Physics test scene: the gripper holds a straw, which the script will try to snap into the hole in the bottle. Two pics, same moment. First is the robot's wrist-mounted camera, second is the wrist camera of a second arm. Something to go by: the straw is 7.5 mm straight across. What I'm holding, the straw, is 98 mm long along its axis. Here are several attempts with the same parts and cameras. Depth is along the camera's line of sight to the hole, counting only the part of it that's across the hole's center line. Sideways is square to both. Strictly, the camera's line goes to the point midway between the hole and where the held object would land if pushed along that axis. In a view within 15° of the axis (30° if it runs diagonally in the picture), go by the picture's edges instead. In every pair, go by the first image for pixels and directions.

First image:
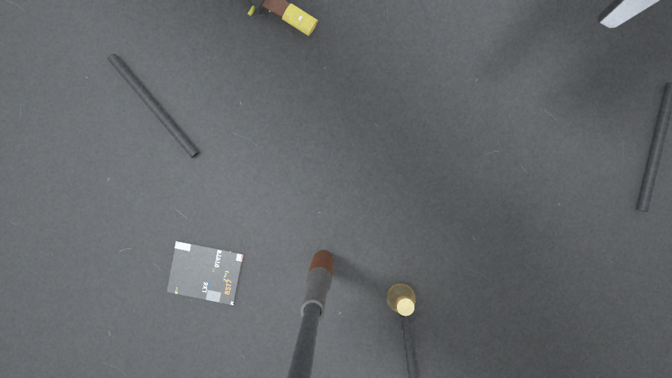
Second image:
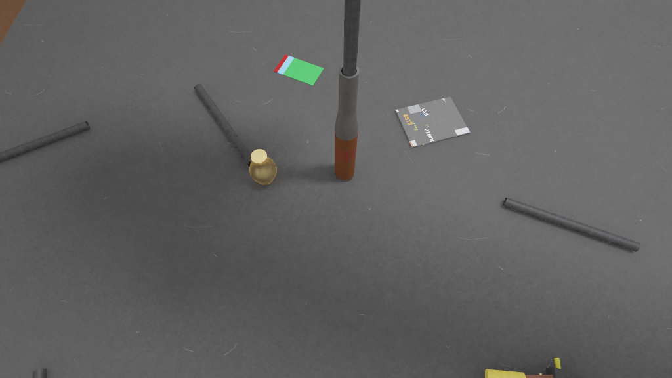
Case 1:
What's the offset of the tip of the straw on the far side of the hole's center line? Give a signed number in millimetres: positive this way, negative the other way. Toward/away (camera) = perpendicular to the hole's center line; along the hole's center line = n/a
-0.6
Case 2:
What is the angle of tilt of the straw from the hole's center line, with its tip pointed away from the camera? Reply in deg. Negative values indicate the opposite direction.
0
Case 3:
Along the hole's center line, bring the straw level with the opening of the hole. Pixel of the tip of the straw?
[312, 310]
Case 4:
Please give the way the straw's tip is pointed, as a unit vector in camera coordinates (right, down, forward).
[0.01, -0.02, 1.00]

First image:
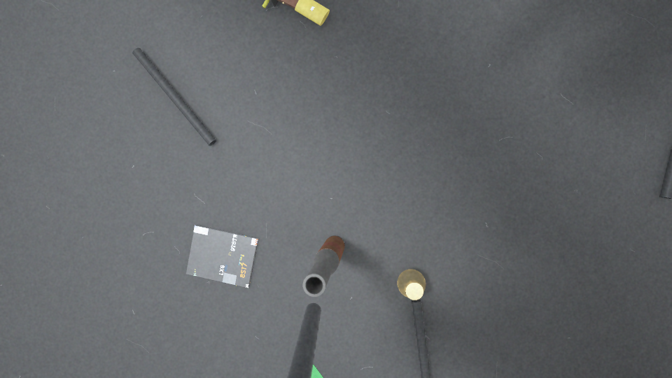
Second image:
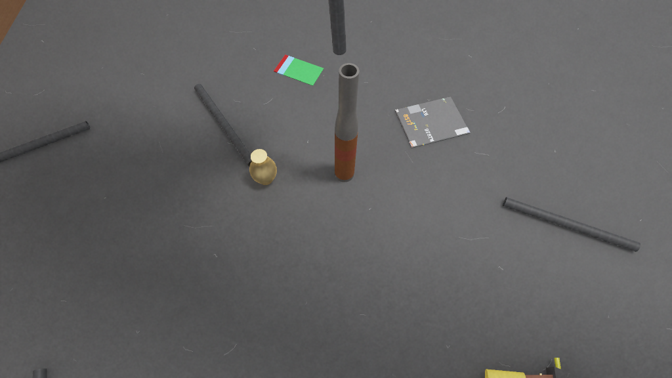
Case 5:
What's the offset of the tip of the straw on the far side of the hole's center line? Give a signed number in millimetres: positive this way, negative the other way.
9.2
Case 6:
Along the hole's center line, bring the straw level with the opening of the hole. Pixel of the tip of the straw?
[315, 306]
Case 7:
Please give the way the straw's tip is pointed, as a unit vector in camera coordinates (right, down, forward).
[0.02, -0.03, 1.00]
